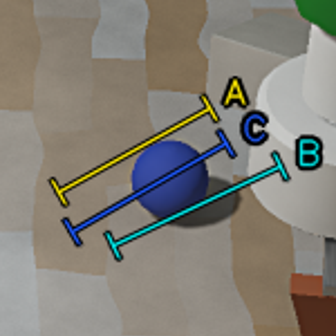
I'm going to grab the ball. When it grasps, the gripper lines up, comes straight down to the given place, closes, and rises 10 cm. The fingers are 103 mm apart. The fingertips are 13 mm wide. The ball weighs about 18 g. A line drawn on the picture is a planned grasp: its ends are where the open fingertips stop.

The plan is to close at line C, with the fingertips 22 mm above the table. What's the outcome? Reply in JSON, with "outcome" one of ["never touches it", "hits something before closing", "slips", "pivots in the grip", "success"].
{"outcome": "success"}
